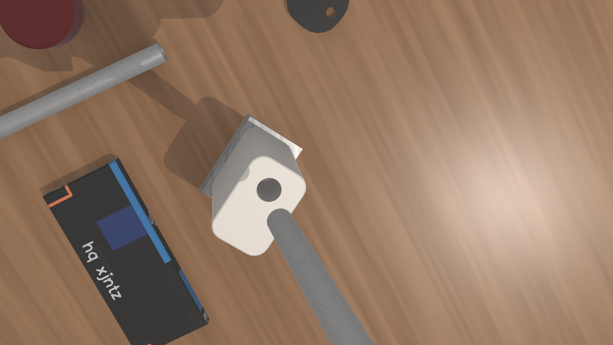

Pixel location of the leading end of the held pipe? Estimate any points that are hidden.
(279, 220)
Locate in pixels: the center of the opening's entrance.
(269, 189)
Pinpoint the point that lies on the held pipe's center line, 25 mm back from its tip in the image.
(300, 256)
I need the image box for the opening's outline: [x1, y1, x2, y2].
[256, 177, 281, 201]
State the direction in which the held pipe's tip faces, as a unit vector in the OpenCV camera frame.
[-0.24, -0.30, 0.92]
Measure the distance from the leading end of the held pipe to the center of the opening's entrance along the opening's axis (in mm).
30.9
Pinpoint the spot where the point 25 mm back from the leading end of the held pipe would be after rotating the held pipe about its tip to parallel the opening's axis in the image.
(288, 253)
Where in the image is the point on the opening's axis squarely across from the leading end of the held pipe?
(276, 221)
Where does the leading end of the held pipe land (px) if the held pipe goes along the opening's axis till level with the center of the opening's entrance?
(271, 189)
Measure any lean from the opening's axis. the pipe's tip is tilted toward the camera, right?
yes
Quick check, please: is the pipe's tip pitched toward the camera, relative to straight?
Yes
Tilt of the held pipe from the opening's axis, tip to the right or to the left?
Left
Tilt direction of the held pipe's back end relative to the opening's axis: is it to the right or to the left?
Right
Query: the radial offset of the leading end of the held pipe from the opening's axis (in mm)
0.8
